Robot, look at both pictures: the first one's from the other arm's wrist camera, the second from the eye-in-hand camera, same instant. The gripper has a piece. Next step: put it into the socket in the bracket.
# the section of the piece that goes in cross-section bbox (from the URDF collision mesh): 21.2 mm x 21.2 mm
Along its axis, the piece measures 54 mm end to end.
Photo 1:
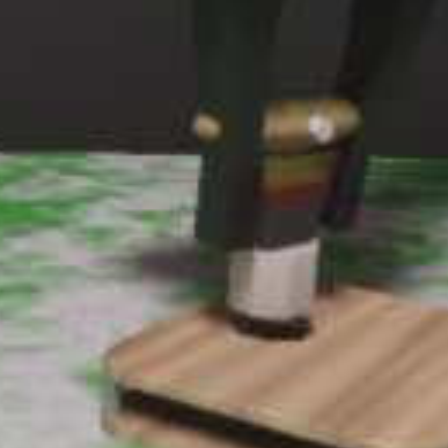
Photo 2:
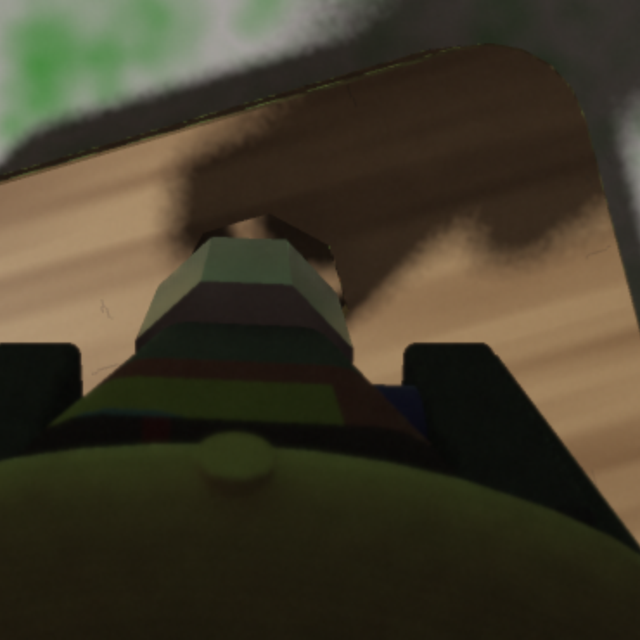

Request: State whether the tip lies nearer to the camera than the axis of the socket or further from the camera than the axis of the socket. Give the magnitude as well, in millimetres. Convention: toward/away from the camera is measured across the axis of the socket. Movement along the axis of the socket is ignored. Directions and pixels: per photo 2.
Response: 0.2 mm further

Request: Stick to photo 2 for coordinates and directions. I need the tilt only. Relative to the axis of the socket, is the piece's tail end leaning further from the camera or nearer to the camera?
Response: further

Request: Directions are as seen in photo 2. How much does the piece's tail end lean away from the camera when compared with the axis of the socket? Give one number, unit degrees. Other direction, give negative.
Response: 2

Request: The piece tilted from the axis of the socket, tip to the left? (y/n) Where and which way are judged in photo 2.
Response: no

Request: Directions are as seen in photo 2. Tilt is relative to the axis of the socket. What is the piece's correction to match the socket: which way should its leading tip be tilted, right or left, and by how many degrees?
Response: Left, 2 degrees
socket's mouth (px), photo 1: [272, 326]
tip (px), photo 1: [270, 304]
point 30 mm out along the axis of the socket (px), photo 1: [280, 213]
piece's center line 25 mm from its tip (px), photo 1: [277, 210]
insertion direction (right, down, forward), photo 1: [-0.06, 0.98, 0.16]
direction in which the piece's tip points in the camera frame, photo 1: [-0.07, 0.98, 0.21]
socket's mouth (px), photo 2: [259, 301]
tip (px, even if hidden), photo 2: [246, 321]
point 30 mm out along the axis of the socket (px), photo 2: [268, 411]
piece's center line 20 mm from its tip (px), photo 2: [241, 402]
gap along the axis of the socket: 6.4 mm
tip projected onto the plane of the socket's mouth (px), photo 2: [245, 303]
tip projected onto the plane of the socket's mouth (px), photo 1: [268, 328]

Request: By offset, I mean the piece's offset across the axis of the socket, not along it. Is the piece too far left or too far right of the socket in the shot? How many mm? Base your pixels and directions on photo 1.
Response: Left, 1.0 mm

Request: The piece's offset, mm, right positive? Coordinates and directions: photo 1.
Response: -1.0 mm
